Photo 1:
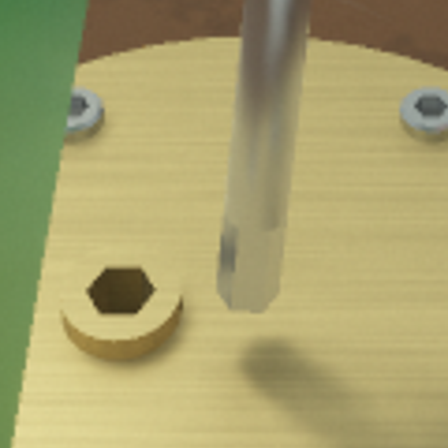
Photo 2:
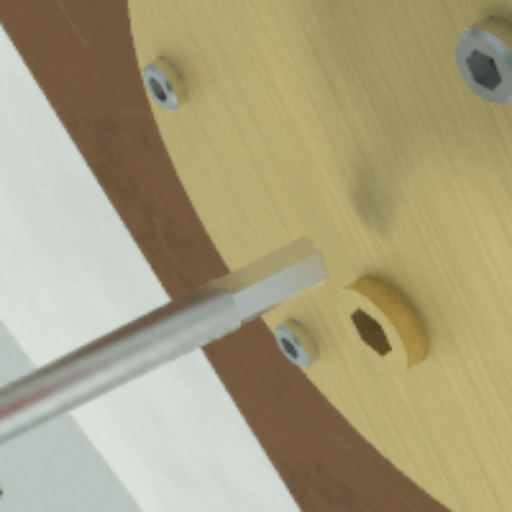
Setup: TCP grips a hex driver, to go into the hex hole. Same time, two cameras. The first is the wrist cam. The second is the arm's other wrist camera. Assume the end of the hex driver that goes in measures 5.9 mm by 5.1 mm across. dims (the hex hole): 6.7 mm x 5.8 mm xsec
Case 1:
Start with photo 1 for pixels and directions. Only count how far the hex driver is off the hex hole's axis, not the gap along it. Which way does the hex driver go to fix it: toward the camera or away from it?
Away from the camera, 4.4 mm.
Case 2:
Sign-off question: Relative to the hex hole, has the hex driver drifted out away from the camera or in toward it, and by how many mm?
In toward the camera, 4.4 mm
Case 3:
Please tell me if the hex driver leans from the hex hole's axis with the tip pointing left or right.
Left
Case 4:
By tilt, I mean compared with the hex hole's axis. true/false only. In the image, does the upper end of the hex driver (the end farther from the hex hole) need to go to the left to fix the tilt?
true
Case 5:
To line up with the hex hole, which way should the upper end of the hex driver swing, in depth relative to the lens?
Toward the lens
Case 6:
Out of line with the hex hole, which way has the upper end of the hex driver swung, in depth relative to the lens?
Away from the lens
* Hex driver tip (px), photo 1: [246, 294]
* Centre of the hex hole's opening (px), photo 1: [120, 290]
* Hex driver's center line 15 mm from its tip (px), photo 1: [260, 165]
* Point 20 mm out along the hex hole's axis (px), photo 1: [109, 134]
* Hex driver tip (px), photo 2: [316, 259]
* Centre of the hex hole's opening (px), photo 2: [370, 332]
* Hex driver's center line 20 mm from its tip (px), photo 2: [139, 346]
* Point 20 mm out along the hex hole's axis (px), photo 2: [215, 433]
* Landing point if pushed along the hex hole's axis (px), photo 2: [342, 242]
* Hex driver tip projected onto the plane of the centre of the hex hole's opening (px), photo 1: [247, 318]
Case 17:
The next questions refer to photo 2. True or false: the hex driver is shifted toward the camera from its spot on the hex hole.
True
